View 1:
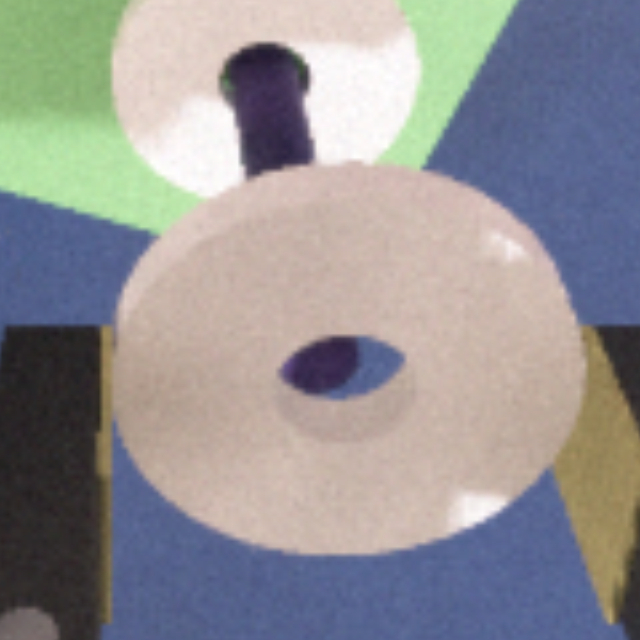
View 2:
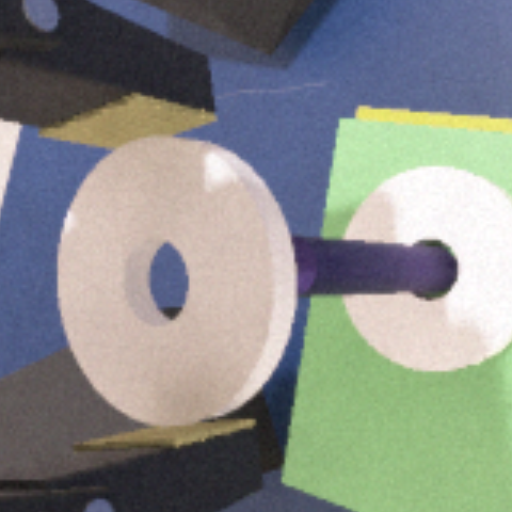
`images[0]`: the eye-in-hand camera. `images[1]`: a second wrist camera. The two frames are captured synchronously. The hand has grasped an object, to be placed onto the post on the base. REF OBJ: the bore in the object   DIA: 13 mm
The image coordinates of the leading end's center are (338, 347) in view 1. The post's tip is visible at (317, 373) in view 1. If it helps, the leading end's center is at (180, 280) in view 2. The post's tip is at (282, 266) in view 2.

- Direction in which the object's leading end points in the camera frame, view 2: [0.58, -0.04, 0.81]

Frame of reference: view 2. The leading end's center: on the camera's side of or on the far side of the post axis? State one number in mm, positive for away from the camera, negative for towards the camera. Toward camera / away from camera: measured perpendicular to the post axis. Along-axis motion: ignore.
12.4

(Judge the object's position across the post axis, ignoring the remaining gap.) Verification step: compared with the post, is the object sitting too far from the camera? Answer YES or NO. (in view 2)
YES
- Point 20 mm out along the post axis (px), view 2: (201, 264)
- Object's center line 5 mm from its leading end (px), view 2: (157, 281)
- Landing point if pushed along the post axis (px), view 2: (218, 280)

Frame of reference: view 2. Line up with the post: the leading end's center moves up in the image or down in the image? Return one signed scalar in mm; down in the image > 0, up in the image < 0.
-2.3
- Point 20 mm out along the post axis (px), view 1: (346, 531)
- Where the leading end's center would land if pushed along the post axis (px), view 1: (324, 279)
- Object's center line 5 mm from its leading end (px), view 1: (344, 385)
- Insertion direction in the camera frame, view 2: [0.57, 0.00, 0.82]
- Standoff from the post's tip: 9.5 mm
